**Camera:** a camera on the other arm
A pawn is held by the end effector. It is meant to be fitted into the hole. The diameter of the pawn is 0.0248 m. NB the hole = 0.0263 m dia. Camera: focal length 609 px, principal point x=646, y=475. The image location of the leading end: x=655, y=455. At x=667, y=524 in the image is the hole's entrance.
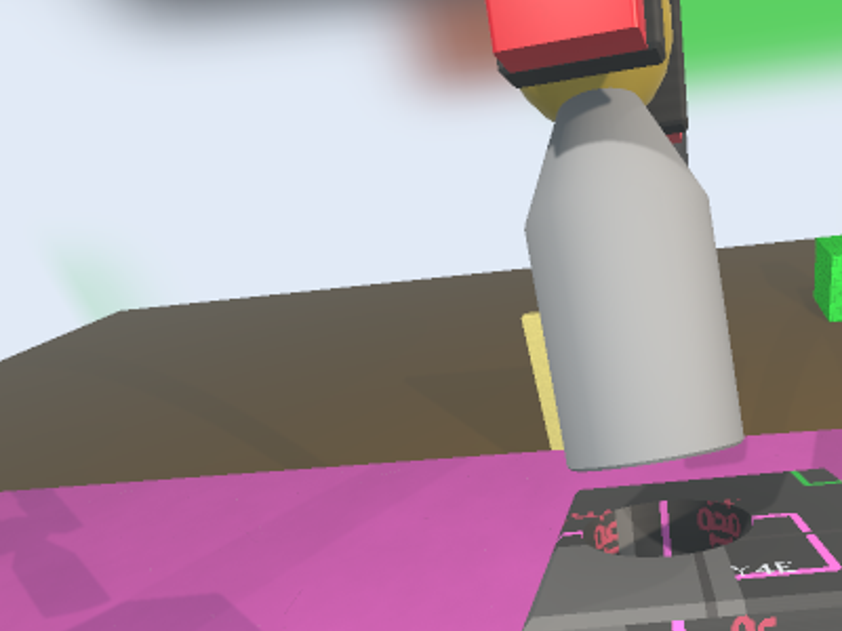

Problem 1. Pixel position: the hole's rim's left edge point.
x=582, y=531
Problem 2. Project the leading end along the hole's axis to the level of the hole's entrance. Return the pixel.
x=663, y=537
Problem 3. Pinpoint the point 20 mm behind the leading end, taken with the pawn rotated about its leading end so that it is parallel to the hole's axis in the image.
x=642, y=307
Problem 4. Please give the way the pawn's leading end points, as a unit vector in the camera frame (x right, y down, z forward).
[0.16, 0.98, 0.11]
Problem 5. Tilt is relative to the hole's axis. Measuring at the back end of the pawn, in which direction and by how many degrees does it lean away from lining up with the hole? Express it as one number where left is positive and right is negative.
+4°
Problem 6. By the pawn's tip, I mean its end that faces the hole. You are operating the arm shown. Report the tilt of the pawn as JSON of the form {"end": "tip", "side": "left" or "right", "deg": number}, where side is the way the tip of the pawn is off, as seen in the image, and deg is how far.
{"end": "tip", "side": "right", "deg": 4}
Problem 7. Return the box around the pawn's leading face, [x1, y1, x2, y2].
[571, 440, 740, 471]
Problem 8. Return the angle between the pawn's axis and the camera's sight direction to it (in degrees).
85
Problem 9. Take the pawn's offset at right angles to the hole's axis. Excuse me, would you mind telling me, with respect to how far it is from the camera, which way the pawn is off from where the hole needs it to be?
Too near the camera
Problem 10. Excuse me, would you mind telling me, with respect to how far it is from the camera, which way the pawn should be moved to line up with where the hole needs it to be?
Farther from the camera
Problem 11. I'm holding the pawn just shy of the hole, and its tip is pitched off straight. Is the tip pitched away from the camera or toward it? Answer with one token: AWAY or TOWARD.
TOWARD
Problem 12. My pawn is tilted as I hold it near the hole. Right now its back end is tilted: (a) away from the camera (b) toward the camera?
a
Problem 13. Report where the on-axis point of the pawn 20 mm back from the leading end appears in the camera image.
x=632, y=311
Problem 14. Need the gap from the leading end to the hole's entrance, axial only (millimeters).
12.2
